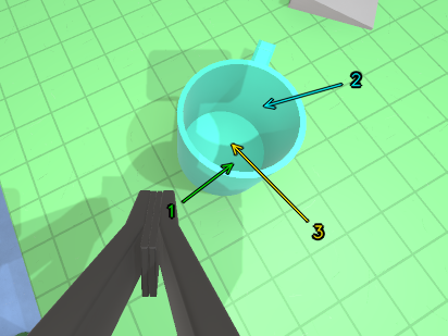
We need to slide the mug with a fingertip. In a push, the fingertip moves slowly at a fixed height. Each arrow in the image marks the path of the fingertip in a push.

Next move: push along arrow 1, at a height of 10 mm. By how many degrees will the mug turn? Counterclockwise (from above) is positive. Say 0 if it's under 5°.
26

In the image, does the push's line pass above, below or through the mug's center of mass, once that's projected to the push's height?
Below it

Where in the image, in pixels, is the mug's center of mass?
(231, 130)
